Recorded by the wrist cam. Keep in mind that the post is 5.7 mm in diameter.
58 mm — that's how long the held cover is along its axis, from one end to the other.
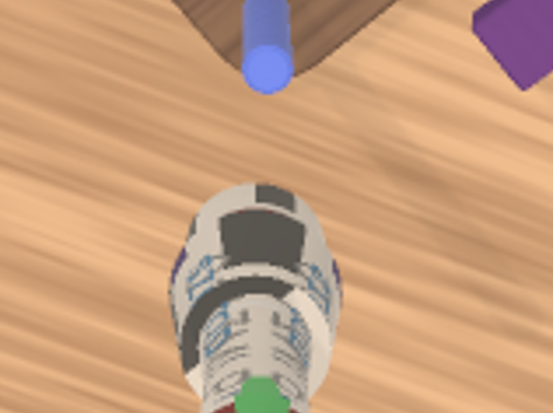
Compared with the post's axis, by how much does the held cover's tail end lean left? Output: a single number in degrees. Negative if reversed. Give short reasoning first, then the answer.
Leading end at x=255, y=249
20 mm back along its center line: x=255, y=344
If it were straight, that would be at x=255, y=344
The difference has a component of 0.0 px left
At about 14.42 px/mm, that's 0.0 / 14.42 = 0.0 mm
Its tail end leans asin(0.0 / 20) = 0° that way
So: 0
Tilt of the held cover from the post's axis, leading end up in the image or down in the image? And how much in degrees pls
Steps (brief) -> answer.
Leading end at x=255, y=249
20 mm back along its center line: x=255, y=344
If it were straight, that would be at x=255, y=344
The difference has a component of 0.0 px up in the image
At about 13.63 px/mm, that's 0.0 / 13.63 = 0.0 mm
Its tail end leans asin(0.0 / 20) = 0° that way
So: 0°
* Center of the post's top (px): x=267, y=70
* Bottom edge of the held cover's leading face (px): x=255, y=315
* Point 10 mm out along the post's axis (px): x=268, y=93
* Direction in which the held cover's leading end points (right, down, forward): [0.00, -0.19, 0.98]
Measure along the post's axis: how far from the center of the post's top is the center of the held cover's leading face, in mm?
Can't tell exactly when looking along the axis: probably 42 to 64 mm. A look from the side would settle it.
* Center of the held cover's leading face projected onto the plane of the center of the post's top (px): x=255, y=70
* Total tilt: 0°
